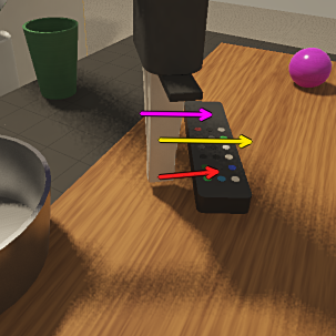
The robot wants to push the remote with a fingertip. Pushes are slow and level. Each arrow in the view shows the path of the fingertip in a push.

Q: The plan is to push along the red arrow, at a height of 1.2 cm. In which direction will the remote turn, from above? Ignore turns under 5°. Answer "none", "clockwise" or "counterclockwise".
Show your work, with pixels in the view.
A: The push goes from (160, 177) to (216, 171).
In the view, it goes mostly right.
The center of mass is at (211, 147).
The push's line passes below the center of mass.
Pushing right, below the center of mass, turns it counterclockwise.
Answer: counterclockwise
